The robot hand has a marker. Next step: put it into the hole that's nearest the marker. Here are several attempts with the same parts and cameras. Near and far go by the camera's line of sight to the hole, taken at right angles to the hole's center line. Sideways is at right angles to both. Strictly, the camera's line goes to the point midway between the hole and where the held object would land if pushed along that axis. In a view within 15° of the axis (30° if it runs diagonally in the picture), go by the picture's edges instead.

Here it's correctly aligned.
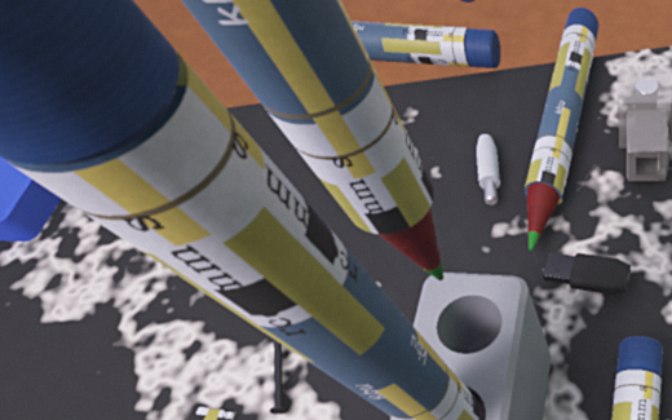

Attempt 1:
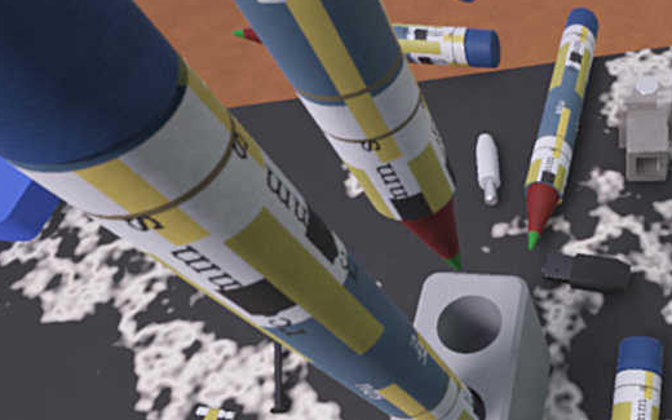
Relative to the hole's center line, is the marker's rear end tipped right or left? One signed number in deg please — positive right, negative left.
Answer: 0
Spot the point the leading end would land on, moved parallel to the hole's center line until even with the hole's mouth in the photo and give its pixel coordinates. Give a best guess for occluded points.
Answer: [484, 316]

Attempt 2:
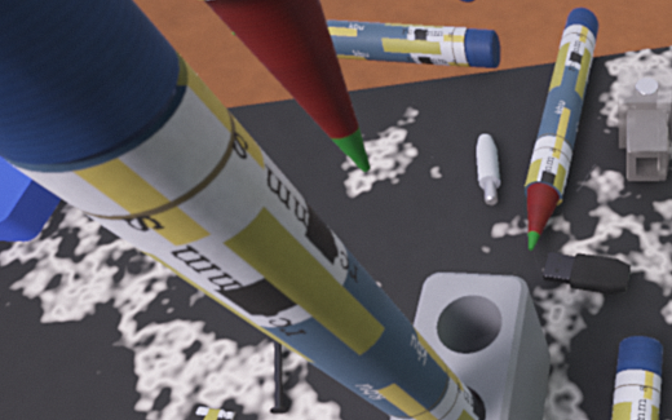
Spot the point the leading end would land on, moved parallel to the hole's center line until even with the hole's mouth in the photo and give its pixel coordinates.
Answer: [469, 329]

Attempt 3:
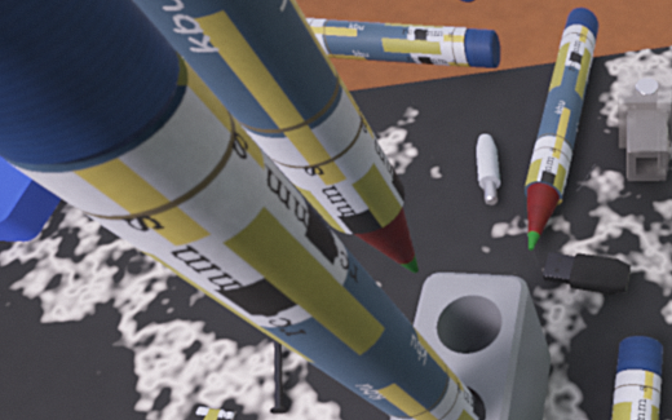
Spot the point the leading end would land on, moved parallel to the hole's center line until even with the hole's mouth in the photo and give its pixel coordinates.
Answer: [443, 310]

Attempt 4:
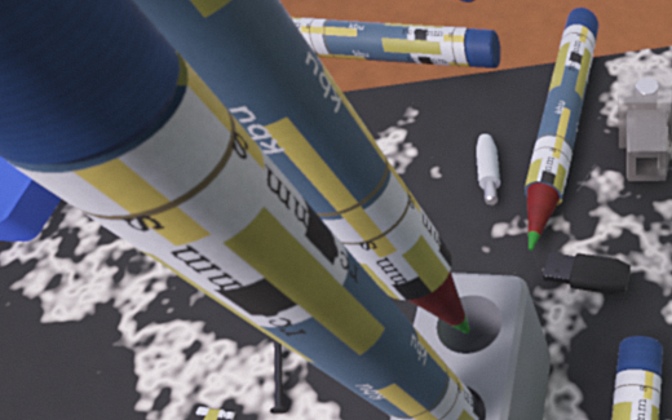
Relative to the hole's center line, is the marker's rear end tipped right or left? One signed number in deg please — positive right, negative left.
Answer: -4
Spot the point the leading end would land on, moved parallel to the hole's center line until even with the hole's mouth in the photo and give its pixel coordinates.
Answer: [475, 344]

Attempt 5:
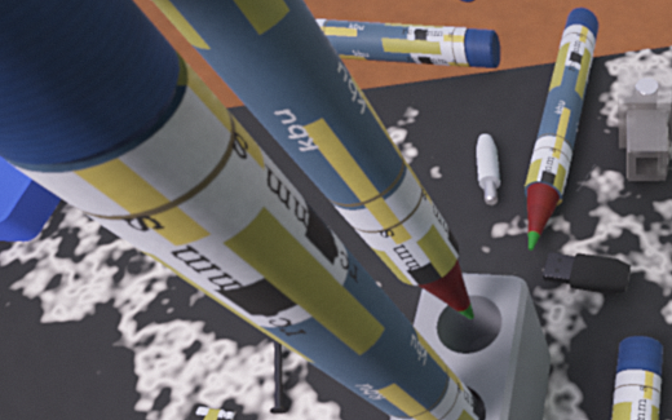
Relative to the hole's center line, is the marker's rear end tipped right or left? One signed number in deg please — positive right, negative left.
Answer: -4
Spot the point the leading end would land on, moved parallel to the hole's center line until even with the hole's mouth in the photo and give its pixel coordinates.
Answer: [472, 317]
